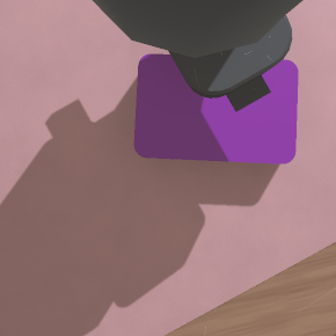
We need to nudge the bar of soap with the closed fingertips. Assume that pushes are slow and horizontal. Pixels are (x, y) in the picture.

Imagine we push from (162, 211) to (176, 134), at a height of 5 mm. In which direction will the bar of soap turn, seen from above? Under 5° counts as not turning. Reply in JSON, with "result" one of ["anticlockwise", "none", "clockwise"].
{"result": "clockwise"}
